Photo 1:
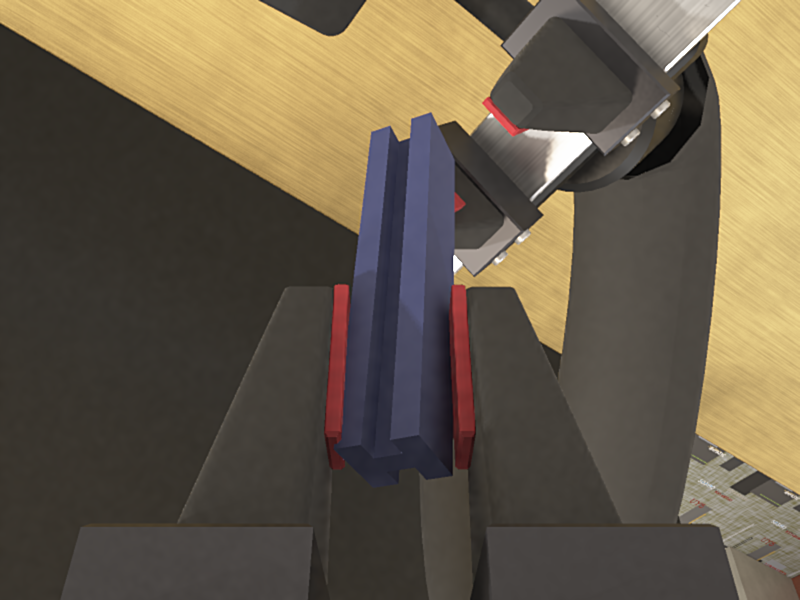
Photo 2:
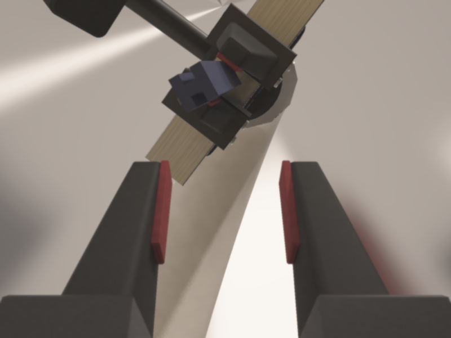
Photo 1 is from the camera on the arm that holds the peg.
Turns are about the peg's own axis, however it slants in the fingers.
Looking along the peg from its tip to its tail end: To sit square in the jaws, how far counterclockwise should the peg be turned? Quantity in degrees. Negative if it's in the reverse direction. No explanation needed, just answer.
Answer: +24

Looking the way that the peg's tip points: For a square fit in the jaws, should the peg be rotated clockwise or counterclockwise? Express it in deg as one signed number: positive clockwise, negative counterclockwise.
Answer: +24

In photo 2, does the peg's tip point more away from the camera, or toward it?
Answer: toward
